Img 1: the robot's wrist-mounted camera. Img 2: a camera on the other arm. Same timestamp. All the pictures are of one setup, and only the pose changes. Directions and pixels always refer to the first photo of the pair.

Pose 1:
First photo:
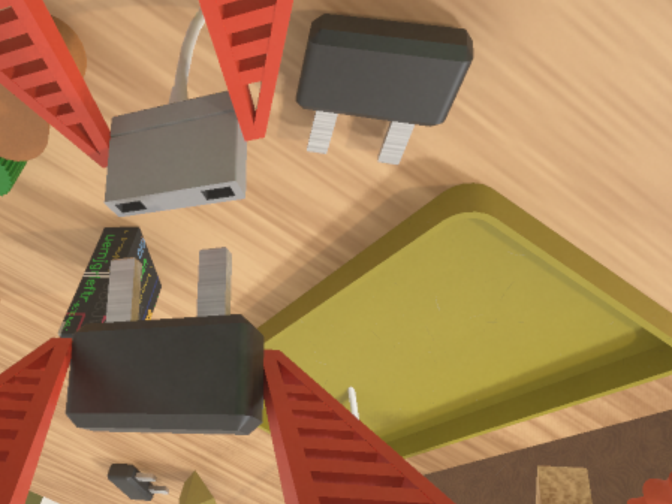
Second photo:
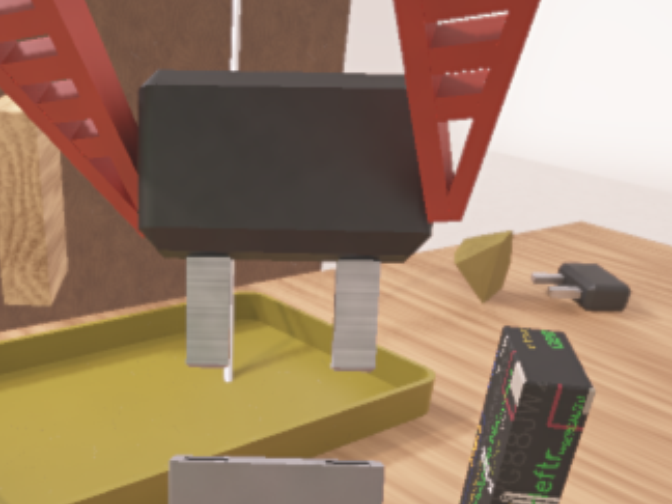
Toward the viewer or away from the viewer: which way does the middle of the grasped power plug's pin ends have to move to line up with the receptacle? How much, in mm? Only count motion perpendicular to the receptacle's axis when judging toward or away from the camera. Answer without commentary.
0.0 mm

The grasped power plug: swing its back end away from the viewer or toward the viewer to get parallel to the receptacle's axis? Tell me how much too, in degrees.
0°

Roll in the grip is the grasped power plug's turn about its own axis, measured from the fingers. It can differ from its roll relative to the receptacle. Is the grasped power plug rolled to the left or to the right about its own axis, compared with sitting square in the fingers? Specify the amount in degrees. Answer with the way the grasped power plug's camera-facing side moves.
left, 23°
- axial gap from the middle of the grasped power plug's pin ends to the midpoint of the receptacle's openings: 13.9 mm

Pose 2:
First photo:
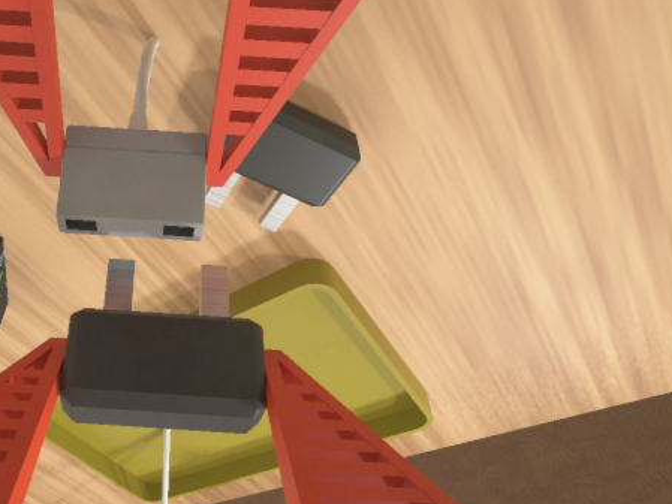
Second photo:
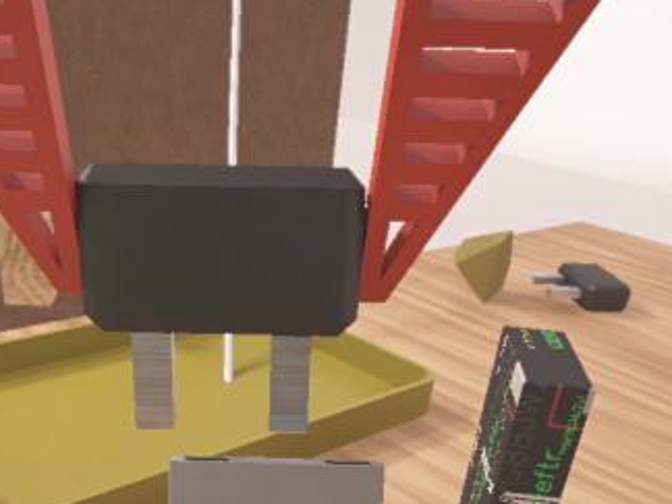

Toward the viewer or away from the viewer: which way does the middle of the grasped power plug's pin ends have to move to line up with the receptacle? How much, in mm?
toward, 9.9 mm

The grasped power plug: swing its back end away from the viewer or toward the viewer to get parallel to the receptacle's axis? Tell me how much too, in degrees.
away, 13°

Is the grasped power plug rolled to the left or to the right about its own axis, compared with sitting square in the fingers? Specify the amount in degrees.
right, 2°
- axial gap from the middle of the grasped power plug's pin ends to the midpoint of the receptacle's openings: 4.1 mm
